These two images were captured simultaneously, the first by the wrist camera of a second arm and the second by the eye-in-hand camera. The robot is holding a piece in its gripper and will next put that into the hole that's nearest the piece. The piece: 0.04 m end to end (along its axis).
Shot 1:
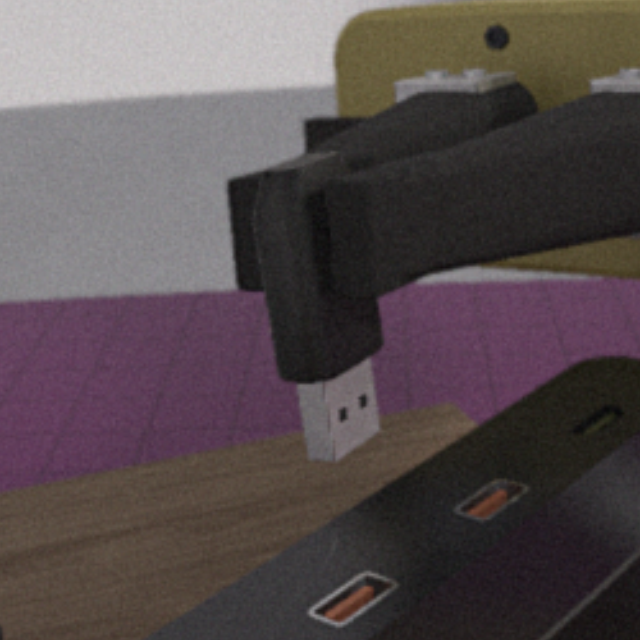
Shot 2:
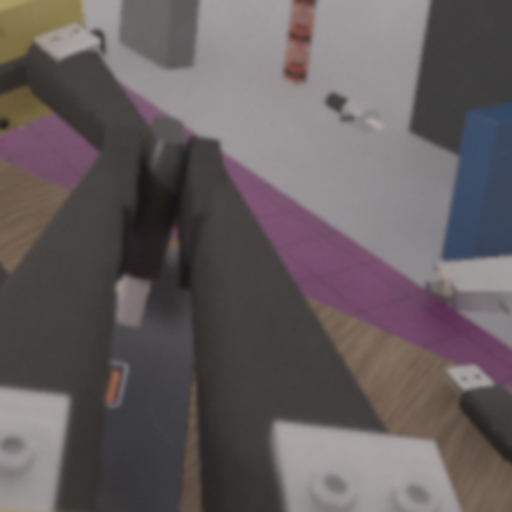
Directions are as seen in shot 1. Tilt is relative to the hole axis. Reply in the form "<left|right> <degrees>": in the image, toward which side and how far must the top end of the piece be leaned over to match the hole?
right 5
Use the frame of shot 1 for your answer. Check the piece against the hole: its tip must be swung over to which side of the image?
Left
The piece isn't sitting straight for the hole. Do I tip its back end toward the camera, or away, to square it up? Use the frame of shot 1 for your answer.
Toward
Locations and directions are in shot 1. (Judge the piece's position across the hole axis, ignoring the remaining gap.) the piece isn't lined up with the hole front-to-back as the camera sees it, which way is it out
back, away from the camera
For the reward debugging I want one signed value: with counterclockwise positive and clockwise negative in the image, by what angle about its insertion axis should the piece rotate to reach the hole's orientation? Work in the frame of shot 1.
-7°
